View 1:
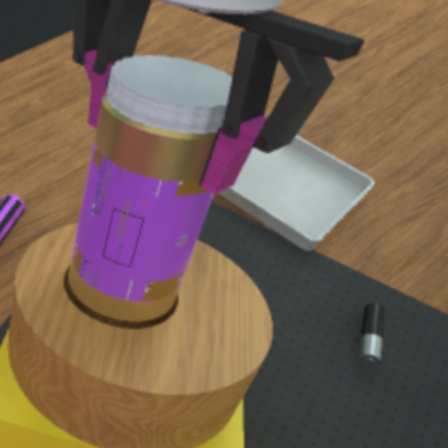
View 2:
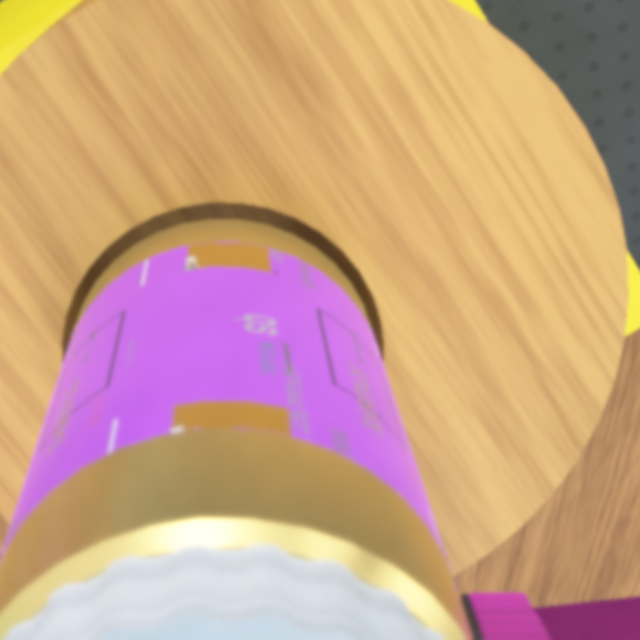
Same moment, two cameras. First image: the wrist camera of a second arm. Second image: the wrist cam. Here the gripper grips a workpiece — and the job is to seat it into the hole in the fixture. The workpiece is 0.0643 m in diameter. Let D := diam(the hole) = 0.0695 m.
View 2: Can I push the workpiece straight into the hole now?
Yes. It's lined up and straight, so push it straight in.
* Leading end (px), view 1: (121, 285)
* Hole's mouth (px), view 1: (120, 287)
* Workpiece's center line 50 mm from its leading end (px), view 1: (140, 215)
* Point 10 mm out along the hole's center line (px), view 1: (124, 274)
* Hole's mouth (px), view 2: (223, 356)
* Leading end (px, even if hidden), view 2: (223, 359)
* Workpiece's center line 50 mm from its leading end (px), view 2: (223, 483)
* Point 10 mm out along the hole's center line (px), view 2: (223, 377)
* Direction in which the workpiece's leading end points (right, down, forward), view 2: [0.00, -0.29, 0.96]
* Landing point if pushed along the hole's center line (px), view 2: (223, 356)
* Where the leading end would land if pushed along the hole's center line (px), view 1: (120, 287)
